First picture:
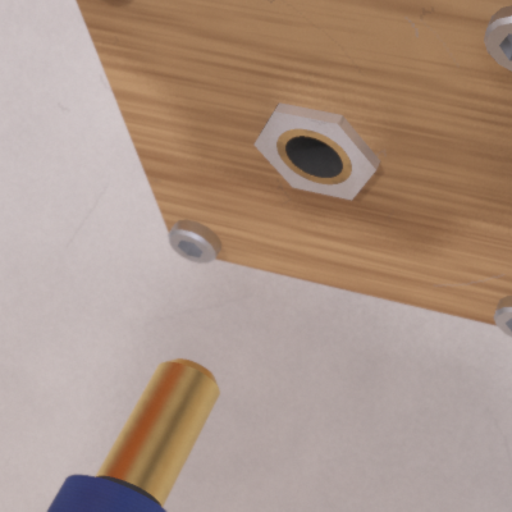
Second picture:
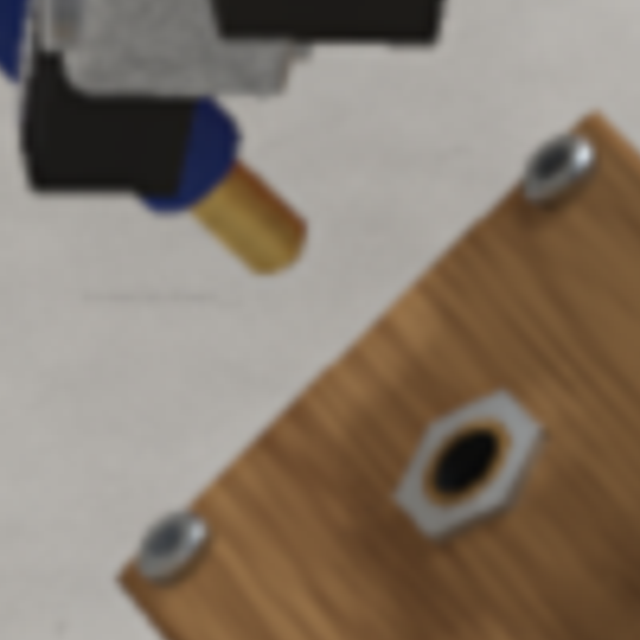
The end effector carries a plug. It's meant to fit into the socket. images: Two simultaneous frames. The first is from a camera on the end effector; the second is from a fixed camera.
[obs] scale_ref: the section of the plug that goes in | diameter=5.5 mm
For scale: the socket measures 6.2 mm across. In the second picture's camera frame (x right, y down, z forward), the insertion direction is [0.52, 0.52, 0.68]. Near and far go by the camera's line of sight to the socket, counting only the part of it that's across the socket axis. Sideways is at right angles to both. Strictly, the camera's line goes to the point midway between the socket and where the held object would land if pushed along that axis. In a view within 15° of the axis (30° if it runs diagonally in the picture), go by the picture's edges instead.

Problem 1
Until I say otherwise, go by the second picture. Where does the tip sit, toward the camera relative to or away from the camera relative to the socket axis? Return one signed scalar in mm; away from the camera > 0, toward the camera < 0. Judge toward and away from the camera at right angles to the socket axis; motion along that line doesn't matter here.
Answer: -0.6

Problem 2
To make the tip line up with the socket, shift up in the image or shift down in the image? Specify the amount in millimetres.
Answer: Down, 1.8 mm

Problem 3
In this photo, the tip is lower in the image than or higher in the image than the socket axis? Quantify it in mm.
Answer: Higher, 1.8 mm

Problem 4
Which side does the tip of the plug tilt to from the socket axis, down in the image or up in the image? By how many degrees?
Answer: Up, 1 deg

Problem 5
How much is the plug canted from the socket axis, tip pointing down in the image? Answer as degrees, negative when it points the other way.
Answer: -1
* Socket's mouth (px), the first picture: (314, 157)
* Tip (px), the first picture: (193, 371)
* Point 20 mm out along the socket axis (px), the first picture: (222, 326)
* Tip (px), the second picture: (284, 252)
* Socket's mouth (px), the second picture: (466, 462)
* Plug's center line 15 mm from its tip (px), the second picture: (156, 131)
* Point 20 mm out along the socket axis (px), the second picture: (307, 308)
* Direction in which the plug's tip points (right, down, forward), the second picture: [0.53, 0.51, 0.68]
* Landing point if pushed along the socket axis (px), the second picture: (486, 448)
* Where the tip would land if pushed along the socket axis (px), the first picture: (316, 146)
